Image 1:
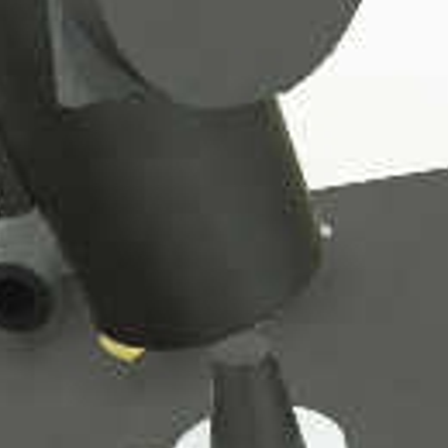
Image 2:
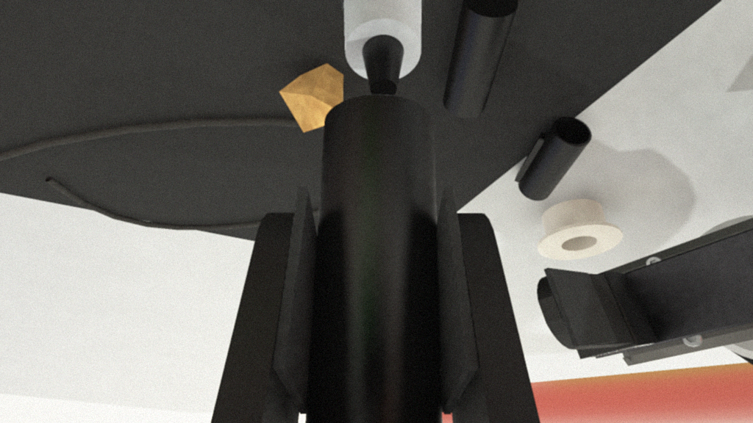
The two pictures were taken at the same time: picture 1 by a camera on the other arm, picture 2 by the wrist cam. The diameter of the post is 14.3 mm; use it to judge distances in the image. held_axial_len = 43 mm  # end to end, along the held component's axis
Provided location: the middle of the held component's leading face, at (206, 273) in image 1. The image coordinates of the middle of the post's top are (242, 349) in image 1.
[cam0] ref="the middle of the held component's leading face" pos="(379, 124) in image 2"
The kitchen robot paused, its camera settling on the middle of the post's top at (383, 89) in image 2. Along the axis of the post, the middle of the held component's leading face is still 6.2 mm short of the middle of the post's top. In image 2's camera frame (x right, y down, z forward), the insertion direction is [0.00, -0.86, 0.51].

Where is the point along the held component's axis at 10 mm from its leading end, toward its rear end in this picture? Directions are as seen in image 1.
(154, 144)
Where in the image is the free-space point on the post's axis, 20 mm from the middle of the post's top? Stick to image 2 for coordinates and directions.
(384, 194)
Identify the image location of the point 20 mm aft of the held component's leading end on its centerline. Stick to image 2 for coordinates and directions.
(376, 250)
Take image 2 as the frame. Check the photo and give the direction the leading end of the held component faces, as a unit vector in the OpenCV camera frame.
[0.02, -0.95, 0.32]
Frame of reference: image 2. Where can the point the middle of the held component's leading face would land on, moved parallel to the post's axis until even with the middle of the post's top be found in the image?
(378, 95)
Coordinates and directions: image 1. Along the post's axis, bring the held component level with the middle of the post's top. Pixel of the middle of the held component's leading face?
(219, 353)
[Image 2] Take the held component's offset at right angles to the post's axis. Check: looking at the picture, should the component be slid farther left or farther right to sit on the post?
Farther right
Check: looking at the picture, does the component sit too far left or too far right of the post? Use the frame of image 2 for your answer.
Too far left
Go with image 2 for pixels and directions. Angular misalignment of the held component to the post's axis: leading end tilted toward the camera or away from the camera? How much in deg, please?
12° toward
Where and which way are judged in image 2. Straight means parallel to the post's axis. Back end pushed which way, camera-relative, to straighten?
Toward the camera.
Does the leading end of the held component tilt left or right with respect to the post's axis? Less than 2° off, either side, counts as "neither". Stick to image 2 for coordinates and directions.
neither
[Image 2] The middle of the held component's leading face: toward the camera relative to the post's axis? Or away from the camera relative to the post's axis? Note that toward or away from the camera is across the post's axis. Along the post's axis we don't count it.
Away
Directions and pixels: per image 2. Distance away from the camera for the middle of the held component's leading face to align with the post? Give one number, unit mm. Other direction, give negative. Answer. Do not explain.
-1.4
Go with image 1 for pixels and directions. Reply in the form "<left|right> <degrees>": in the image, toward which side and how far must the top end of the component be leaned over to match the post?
right 11
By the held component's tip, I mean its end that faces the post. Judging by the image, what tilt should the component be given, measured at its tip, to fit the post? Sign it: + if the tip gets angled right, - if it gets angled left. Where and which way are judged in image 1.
-11°
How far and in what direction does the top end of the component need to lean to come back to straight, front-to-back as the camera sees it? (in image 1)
5° away from the camera
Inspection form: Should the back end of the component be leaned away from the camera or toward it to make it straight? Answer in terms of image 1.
The back end should be leaned 5° away from the camera.
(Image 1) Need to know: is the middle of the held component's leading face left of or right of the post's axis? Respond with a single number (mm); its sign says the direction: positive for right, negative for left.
-1.6
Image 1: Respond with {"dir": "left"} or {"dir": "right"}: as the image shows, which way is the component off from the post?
{"dir": "left"}
